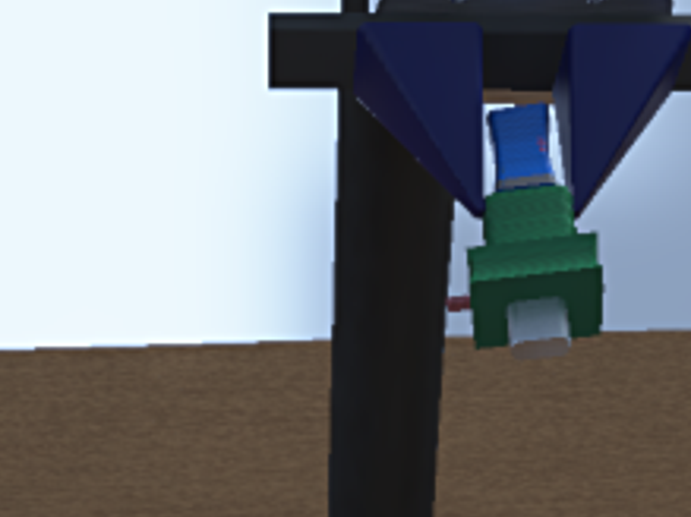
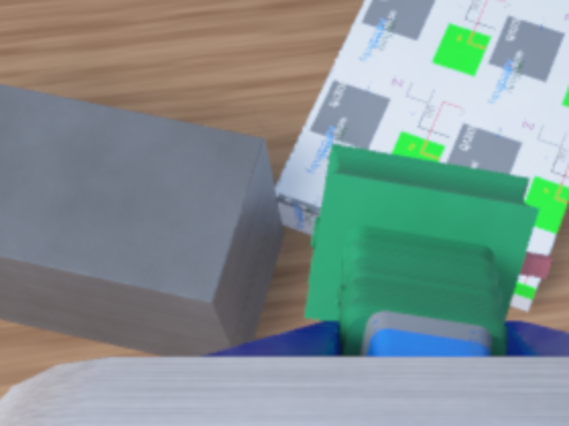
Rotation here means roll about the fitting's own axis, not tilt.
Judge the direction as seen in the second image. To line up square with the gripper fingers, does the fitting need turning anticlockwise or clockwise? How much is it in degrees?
10 degrees anticlockwise

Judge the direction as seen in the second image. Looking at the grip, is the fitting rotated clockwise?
Yes

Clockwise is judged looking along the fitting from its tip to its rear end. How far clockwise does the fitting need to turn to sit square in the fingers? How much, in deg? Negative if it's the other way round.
10

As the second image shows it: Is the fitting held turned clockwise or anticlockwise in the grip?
Clockwise
